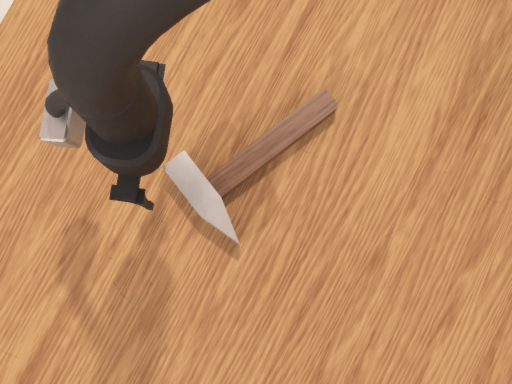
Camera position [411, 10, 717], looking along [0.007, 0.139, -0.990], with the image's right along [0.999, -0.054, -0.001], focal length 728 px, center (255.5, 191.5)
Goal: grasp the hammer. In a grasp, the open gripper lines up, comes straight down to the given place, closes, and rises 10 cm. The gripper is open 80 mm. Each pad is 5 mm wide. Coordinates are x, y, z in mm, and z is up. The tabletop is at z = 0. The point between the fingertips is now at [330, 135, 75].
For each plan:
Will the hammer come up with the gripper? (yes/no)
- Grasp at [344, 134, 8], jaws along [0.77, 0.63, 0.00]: yes
